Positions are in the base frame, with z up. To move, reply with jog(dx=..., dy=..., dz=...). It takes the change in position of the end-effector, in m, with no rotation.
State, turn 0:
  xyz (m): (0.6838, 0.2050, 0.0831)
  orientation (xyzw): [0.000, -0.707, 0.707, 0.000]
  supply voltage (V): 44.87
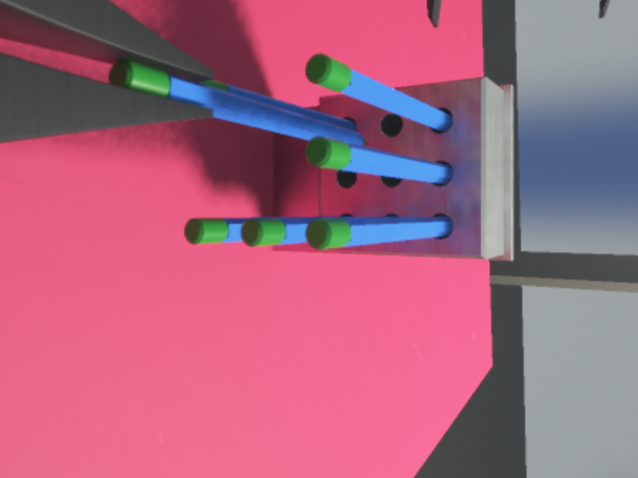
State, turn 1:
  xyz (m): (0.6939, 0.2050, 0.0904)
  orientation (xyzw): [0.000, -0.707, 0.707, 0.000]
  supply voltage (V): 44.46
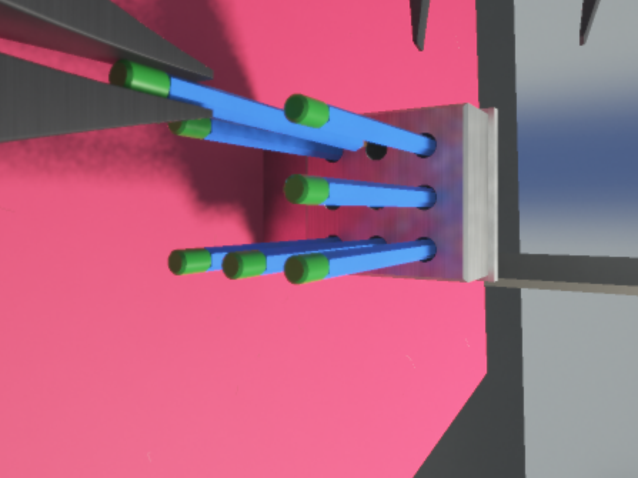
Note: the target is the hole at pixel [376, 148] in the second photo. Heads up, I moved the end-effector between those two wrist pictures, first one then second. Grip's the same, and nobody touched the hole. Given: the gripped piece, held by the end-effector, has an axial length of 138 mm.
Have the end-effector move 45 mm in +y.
jog(dx=0.0000, dy=0.0450, dz=0.0000)
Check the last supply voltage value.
44.46 V
